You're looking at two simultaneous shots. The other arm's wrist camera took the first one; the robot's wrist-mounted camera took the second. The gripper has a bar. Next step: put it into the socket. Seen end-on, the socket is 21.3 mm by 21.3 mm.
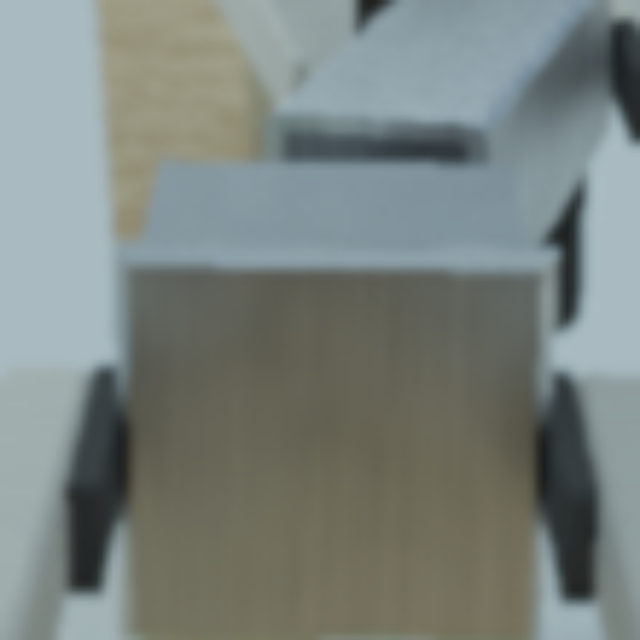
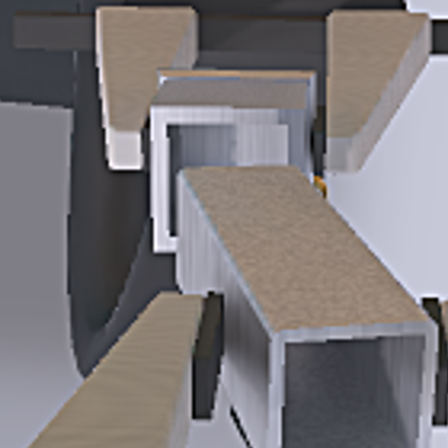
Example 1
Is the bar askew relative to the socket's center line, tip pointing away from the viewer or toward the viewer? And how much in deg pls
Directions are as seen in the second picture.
away, 4 deg
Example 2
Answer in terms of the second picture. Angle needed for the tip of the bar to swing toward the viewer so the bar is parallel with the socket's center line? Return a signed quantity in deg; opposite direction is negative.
+4
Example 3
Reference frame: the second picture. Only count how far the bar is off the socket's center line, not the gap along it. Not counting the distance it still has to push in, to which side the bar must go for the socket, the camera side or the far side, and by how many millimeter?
To the far side, 0.9 mm.
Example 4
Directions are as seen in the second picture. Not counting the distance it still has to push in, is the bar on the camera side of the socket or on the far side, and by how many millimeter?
On the camera side, 0.9 mm.
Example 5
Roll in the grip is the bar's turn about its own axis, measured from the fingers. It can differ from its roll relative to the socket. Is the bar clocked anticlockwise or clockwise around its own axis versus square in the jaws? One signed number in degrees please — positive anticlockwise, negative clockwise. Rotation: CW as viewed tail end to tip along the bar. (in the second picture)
-1
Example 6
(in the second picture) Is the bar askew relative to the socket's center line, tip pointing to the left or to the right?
left
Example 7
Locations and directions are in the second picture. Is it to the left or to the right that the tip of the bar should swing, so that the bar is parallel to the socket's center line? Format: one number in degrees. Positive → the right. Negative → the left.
+15
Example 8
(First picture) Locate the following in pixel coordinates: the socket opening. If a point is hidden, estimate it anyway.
(333, 326)
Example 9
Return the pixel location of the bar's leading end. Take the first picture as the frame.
(375, 227)
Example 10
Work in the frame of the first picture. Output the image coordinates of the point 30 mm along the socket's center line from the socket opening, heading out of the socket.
(335, 201)
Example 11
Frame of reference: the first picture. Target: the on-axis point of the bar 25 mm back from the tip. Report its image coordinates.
(441, 147)
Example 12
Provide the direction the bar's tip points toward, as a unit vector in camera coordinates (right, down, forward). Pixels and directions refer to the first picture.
[-0.29, 0.29, -0.91]
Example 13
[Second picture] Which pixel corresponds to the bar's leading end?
(238, 225)
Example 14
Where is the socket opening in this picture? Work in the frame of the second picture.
(227, 181)
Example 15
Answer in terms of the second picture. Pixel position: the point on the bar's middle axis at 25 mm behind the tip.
(273, 280)
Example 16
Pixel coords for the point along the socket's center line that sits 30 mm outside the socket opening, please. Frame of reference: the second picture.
(213, 239)
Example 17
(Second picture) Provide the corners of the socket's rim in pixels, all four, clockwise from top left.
(166, 122), (288, 124), (286, 239), (168, 236)
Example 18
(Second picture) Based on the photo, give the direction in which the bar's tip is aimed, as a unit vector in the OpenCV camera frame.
[-0.24, -0.30, 0.93]
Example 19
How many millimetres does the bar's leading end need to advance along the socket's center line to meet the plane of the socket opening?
23.6 mm
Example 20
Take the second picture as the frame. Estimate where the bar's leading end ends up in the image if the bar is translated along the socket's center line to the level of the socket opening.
(247, 181)
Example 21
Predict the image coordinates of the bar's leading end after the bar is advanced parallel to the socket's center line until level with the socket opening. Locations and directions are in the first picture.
(378, 329)
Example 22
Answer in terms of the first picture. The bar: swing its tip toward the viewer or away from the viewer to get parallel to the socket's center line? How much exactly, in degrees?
away, 1 deg
